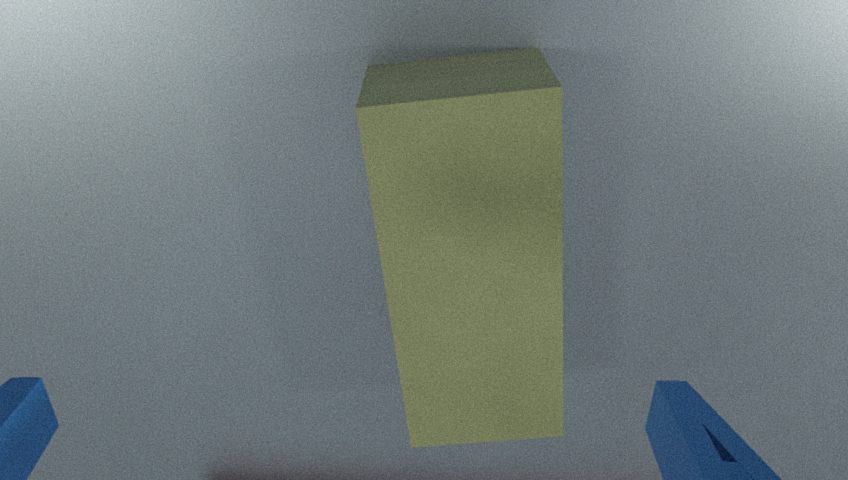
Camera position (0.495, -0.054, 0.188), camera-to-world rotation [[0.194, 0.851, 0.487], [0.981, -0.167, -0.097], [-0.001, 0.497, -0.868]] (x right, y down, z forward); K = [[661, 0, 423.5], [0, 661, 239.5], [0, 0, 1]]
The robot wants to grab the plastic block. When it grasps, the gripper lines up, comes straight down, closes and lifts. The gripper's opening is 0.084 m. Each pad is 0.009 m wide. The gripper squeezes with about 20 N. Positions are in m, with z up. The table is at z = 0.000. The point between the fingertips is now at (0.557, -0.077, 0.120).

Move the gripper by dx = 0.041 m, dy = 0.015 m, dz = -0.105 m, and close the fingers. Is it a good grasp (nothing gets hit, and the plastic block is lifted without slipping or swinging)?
Yes

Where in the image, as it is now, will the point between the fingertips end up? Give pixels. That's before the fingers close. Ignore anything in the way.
(463, 251)
